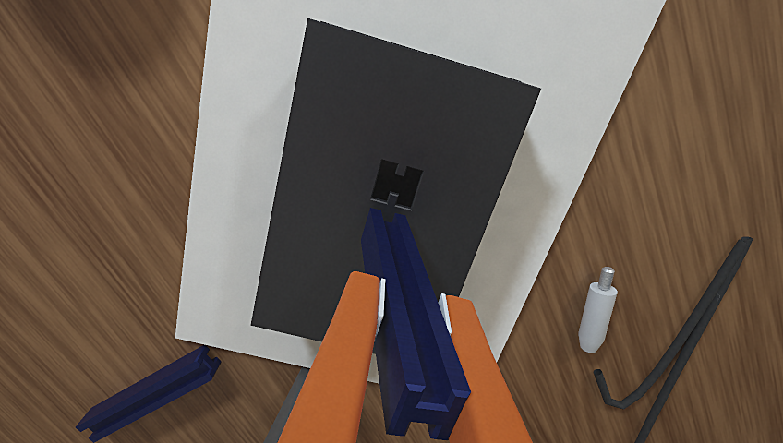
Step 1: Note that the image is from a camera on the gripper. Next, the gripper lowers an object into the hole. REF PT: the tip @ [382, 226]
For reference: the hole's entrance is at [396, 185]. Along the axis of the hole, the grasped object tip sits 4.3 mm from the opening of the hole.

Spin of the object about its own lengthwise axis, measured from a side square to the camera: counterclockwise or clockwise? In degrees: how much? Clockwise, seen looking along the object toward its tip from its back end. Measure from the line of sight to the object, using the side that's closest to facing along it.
28.1° clockwise
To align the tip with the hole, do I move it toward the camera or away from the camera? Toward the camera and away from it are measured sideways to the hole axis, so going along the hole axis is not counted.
Toward
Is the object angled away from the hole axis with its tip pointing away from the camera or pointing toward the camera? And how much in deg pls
2.0° toward
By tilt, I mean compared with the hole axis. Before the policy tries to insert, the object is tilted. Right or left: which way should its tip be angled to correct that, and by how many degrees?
Right, 7.6 degrees
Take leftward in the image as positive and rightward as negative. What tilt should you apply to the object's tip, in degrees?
-7.6°
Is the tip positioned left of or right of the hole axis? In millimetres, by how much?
5 mm left
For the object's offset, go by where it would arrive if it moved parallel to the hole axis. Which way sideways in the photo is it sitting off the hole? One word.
left
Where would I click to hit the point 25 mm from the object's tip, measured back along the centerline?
[390, 260]
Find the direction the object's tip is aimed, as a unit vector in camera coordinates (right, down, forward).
[-0.12, -0.42, 0.90]
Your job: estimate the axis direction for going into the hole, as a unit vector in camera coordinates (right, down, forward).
[0.01, -0.39, 0.92]
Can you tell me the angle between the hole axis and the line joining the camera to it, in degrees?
18.0
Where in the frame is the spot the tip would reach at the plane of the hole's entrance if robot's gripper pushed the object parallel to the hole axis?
[383, 222]
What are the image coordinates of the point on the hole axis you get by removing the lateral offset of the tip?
[396, 189]
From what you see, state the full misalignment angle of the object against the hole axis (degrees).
7.9
